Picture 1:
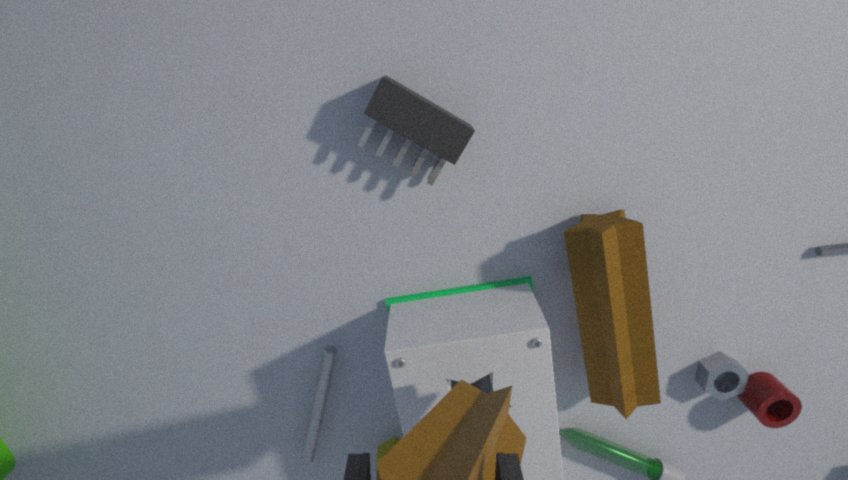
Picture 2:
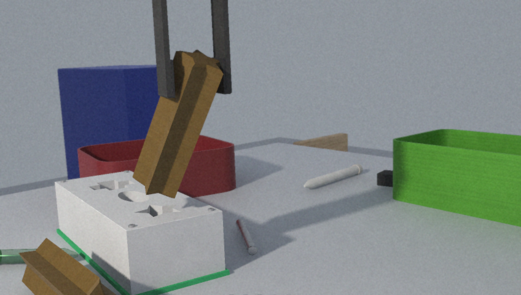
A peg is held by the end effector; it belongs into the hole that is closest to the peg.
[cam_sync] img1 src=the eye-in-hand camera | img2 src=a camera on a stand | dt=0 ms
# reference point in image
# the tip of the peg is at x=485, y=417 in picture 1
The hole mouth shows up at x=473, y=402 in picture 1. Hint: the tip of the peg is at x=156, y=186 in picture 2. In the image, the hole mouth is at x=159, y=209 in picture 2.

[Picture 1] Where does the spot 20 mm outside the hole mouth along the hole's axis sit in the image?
x=478, y=436

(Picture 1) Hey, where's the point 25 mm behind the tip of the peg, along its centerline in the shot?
x=474, y=437

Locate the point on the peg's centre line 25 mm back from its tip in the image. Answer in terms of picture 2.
x=167, y=154

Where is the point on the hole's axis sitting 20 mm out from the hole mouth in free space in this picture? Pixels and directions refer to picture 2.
x=157, y=180

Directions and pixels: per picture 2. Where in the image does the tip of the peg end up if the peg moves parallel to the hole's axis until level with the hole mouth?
x=157, y=213

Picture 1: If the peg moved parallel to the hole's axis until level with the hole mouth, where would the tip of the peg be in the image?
x=480, y=387

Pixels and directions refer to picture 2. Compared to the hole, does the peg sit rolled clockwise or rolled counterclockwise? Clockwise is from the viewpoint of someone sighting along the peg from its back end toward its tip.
clockwise

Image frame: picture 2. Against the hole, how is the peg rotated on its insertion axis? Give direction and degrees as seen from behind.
Clockwise 10°

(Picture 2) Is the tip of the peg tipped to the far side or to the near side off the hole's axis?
far side

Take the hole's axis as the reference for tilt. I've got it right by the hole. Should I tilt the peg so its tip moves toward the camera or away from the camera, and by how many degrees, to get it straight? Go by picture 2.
Tip toward the camera, 21°

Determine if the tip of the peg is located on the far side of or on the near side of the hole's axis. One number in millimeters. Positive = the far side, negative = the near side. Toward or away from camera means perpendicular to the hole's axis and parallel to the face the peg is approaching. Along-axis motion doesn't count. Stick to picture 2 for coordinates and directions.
-8

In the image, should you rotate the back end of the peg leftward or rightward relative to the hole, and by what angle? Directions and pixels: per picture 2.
Leftward, 20°
